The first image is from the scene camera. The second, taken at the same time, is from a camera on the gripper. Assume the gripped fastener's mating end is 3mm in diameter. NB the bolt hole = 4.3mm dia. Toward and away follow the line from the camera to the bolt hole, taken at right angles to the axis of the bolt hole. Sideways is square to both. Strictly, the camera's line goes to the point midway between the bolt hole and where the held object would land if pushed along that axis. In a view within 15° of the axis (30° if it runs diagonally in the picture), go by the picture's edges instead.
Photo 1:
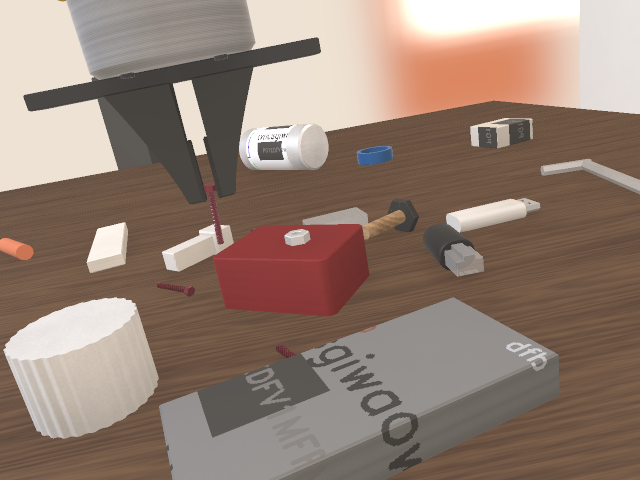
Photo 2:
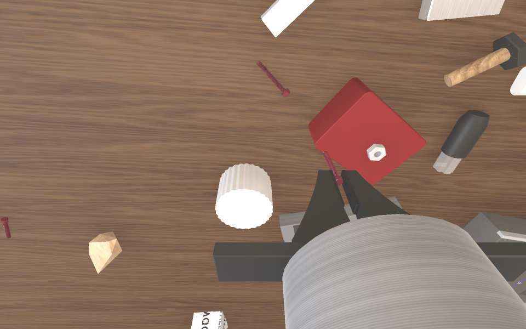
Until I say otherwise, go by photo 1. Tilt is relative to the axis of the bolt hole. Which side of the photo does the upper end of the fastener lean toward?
The right.
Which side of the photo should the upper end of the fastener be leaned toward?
The left.
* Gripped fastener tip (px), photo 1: [220, 243]
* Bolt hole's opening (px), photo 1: [296, 232]
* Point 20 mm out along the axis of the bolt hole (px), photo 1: [288, 188]
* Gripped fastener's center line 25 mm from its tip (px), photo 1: [210, 187]
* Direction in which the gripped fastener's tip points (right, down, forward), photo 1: [0.12, 0.94, 0.33]
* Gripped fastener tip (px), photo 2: [325, 152]
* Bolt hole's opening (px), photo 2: [377, 154]
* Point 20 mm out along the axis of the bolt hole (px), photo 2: [392, 175]
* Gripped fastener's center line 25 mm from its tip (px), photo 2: [337, 180]
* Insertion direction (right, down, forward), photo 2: [-0.02, -0.60, 0.80]
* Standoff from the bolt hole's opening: 1.7 mm
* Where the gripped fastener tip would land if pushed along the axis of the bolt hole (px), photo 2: [324, 151]
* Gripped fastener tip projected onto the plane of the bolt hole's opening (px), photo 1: [221, 247]
